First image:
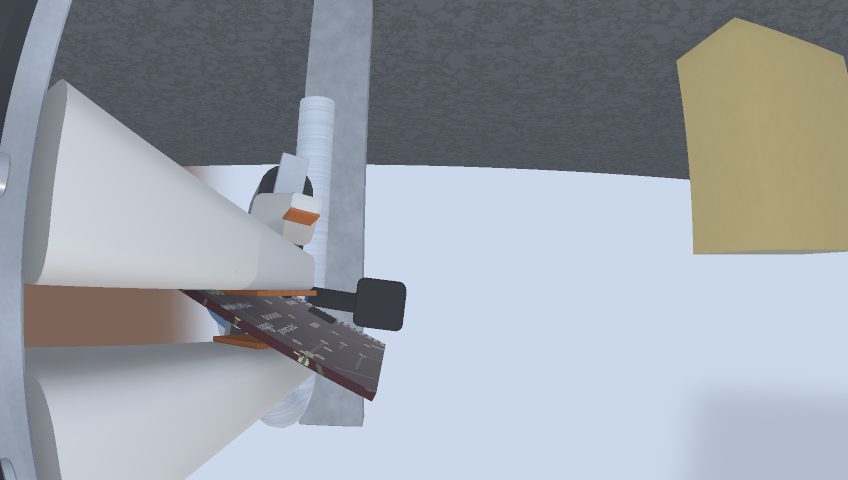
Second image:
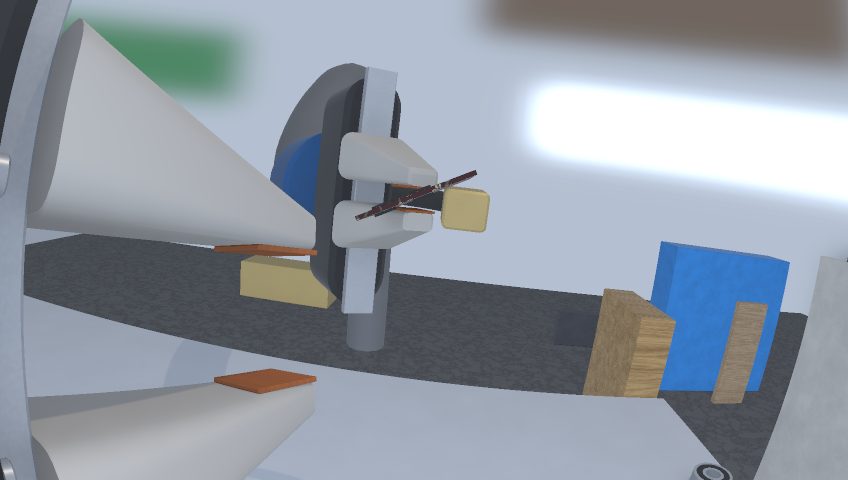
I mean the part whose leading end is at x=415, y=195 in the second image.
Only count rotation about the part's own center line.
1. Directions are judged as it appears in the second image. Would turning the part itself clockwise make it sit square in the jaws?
Yes
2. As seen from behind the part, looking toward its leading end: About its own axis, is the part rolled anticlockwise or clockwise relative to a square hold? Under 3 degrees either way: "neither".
Clockwise
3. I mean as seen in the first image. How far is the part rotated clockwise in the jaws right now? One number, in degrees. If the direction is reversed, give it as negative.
+27
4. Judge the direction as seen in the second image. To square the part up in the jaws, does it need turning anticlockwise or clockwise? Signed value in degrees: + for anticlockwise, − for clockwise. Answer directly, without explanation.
-27
